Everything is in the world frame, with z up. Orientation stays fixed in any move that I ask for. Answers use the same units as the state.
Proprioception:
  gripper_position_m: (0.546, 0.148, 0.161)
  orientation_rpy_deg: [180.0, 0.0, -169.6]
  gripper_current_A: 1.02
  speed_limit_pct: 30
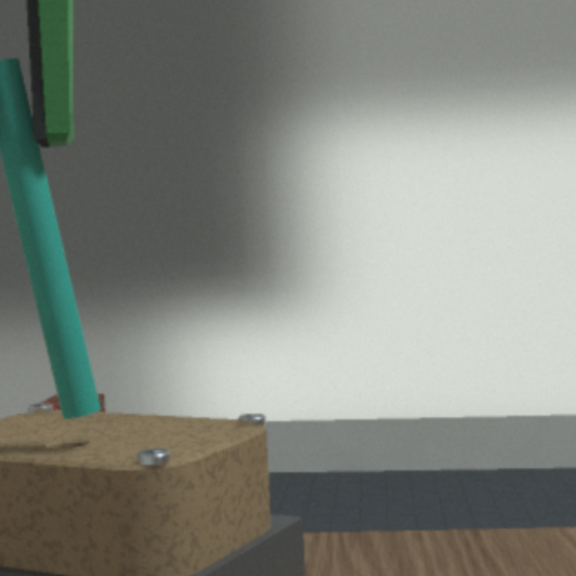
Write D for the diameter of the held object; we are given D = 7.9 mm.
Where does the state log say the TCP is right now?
(0.546, 0.148, 0.161)

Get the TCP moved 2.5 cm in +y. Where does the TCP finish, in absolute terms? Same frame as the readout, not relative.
(0.546, 0.173, 0.161)
